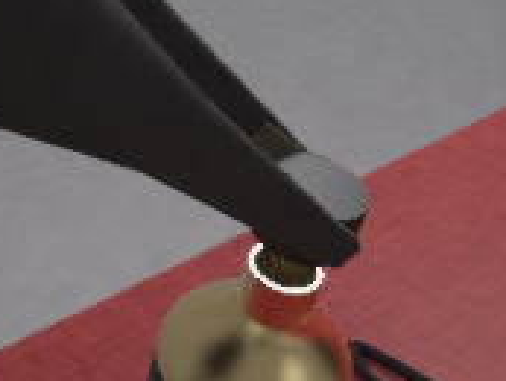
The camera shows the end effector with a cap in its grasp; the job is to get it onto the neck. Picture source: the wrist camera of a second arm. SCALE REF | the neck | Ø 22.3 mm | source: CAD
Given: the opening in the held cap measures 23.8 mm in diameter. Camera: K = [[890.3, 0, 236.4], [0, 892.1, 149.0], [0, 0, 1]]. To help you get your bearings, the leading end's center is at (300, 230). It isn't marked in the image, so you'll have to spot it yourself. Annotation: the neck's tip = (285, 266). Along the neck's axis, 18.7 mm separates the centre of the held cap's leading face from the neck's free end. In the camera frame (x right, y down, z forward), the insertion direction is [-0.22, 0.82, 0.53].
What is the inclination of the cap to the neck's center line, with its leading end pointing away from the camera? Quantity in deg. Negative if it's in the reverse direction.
0
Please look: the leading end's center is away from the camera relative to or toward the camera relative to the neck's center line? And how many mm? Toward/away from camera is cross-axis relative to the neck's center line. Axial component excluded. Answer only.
7.6 mm toward
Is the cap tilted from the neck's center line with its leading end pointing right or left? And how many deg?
0 deg
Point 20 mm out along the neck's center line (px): (304, 210)
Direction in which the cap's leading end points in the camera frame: [-0.23, 0.82, 0.53]
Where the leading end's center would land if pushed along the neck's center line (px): (282, 283)
